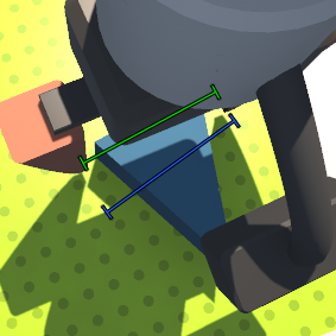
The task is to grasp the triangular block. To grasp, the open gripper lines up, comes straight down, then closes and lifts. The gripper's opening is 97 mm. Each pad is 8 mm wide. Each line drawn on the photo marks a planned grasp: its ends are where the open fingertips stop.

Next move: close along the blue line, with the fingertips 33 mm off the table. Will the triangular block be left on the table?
No.
